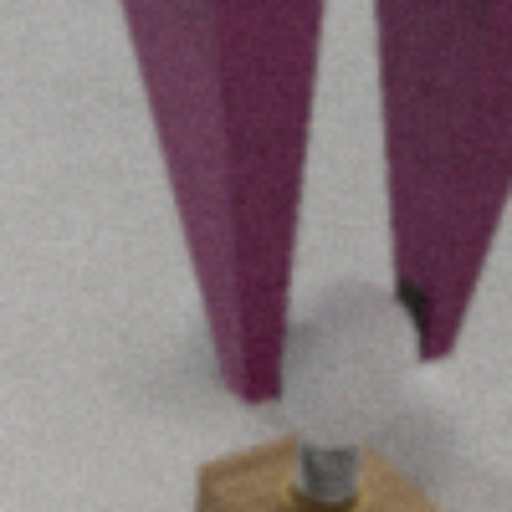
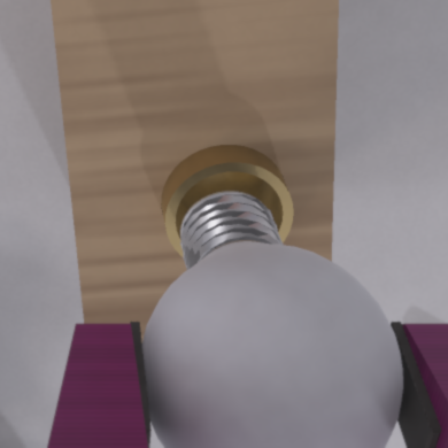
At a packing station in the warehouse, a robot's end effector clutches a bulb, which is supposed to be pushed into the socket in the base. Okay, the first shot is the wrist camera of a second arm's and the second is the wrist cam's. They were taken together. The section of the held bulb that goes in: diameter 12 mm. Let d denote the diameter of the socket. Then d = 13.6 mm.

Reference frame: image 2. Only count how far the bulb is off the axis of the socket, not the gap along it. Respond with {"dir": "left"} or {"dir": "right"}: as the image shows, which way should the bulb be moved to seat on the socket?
{"dir": "right"}
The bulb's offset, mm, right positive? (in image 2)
-0.7 mm
